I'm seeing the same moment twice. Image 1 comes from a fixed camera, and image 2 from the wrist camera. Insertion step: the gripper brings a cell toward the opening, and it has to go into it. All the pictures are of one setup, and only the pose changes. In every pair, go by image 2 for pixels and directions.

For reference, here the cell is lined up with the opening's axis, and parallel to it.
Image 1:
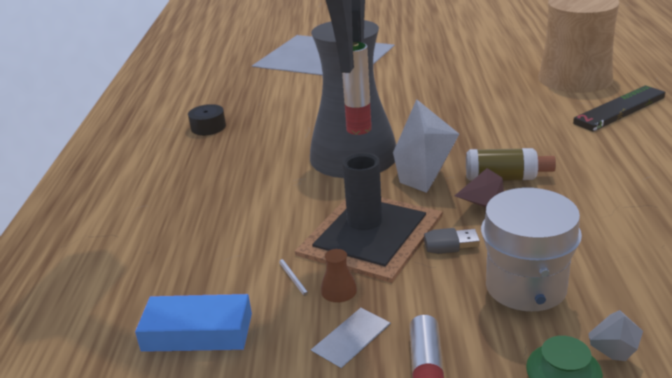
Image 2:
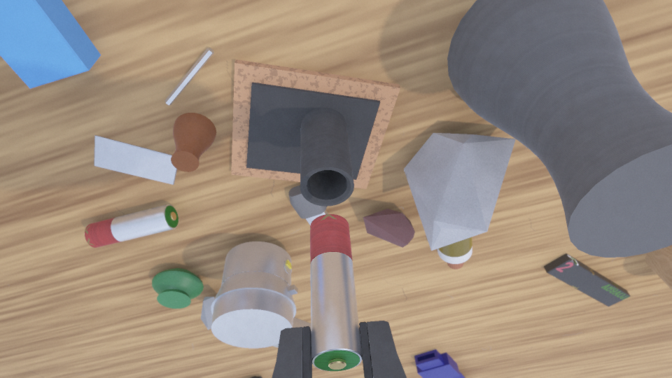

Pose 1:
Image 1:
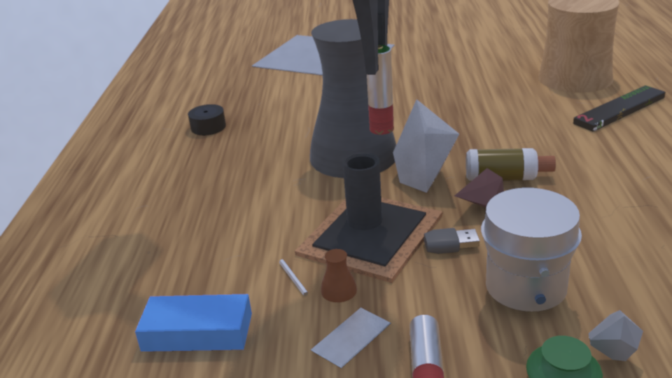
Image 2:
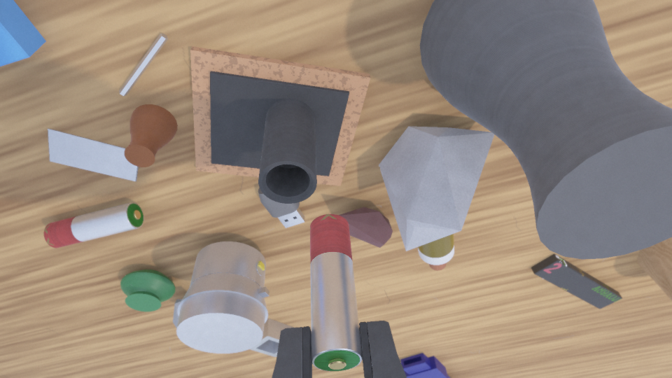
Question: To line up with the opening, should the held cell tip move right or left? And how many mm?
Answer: Left, 15.2 mm
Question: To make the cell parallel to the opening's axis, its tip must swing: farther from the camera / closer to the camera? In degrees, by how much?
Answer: 0 degrees

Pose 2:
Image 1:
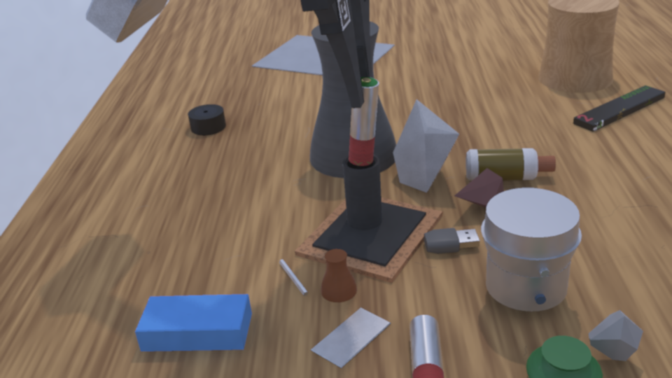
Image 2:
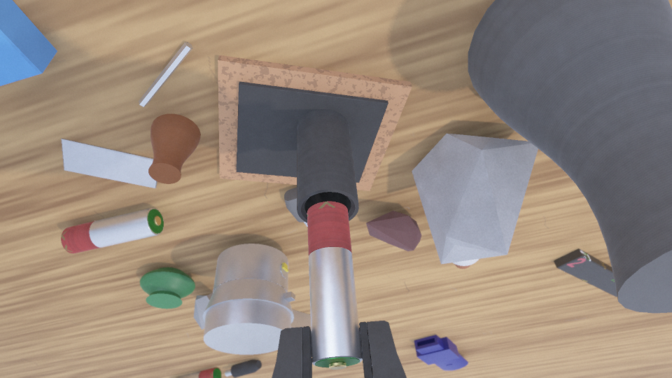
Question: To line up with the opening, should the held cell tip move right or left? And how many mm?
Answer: Right, 0.3 mm
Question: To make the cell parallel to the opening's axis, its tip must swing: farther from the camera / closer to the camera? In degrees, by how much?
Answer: Farther, 7 degrees
